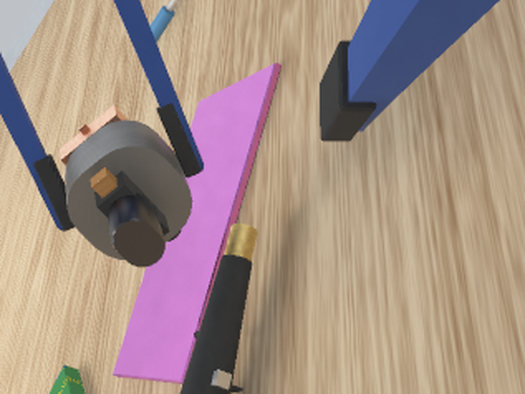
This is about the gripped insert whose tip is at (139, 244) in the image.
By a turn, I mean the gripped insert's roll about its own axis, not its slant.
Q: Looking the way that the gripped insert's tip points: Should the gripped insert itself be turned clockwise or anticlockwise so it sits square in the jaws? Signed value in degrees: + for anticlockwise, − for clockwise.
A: 17
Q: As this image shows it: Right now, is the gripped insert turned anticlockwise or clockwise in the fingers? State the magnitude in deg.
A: Anticlockwise, 17°
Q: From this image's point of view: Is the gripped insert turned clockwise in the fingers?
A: No
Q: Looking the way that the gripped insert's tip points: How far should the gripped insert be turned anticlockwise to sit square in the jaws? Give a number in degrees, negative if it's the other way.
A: 17
